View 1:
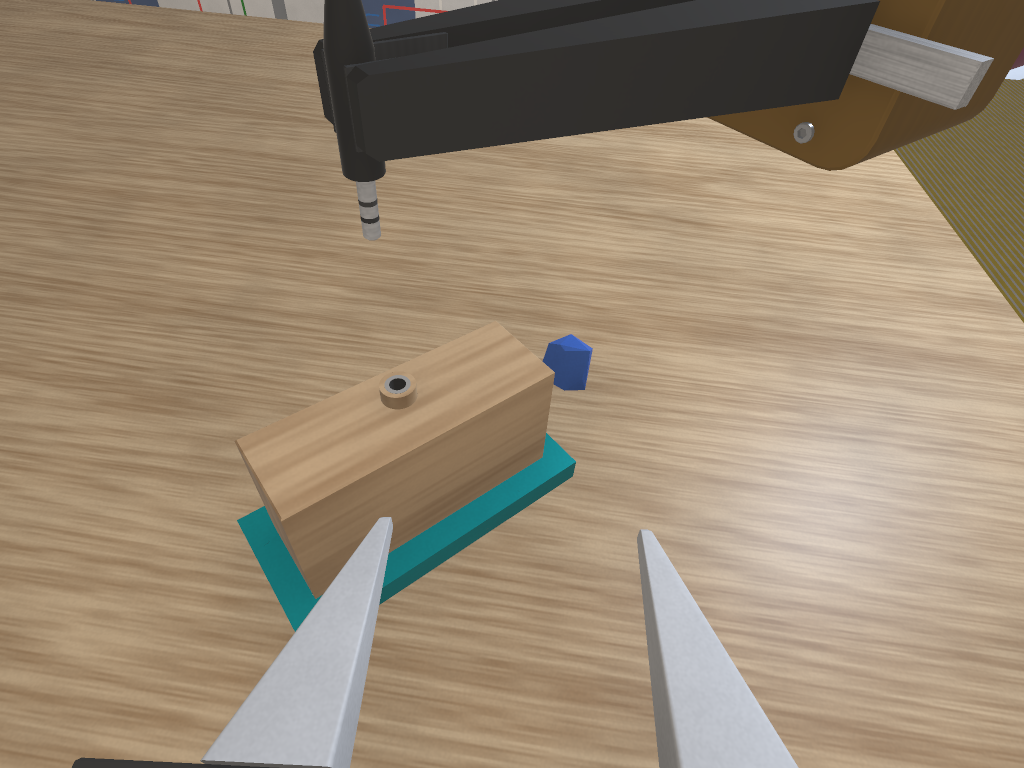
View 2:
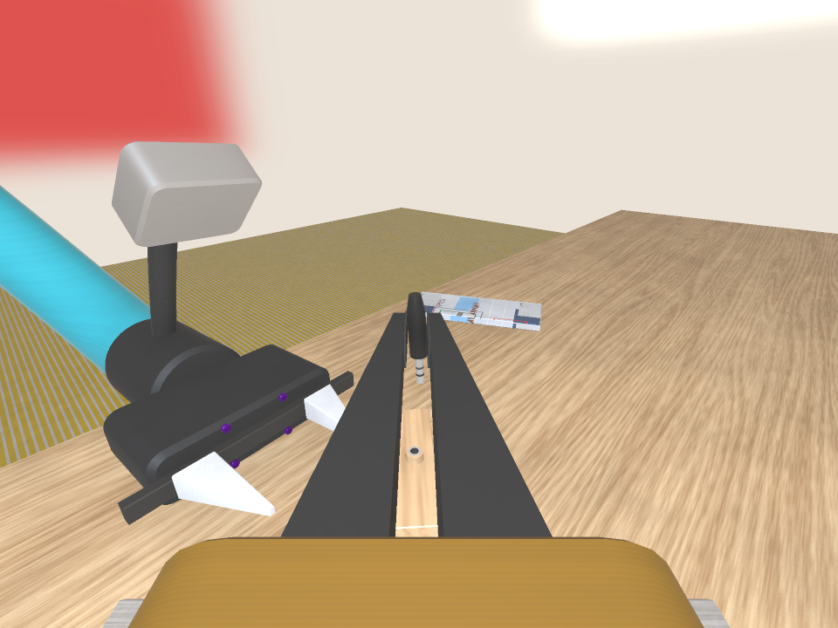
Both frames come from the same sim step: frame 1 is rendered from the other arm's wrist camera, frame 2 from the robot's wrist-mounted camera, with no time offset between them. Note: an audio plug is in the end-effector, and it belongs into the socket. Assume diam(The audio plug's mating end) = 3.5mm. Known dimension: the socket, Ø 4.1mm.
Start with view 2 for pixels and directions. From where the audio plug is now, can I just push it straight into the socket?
Not yet. Tilt the audio plug's top 3 degrees to the right, pivoting on its tip. Shift the audio plug 3.2 mm to the left. Then guide it straight in.
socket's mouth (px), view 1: (397, 384)
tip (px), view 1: (372, 237)
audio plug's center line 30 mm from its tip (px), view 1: (352, 77)
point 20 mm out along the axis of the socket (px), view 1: (389, 321)
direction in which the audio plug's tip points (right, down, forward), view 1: [-0.07, 0.66, 0.75]
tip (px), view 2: (420, 382)
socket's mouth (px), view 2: (414, 450)
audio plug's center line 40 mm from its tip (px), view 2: (415, 297)
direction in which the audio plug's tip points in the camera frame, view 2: [0.06, 0.90, 0.42]
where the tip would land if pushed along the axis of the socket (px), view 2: (421, 450)
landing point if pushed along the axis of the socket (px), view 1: (391, 376)
